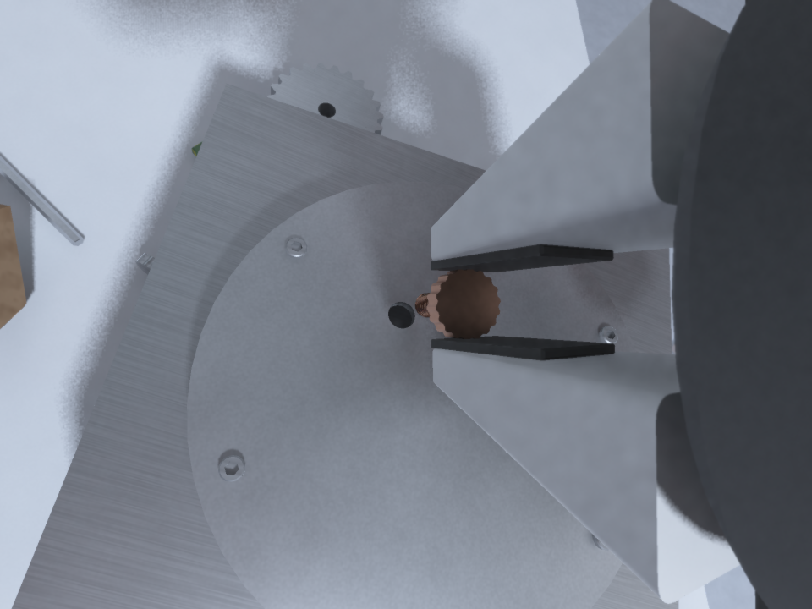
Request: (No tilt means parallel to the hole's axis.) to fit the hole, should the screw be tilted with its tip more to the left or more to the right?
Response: right
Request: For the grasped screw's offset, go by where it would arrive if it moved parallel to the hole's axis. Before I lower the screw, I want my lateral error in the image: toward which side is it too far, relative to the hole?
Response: The right.
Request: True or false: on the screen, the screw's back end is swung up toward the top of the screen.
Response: False
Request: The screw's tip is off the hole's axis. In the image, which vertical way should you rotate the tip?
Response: Down
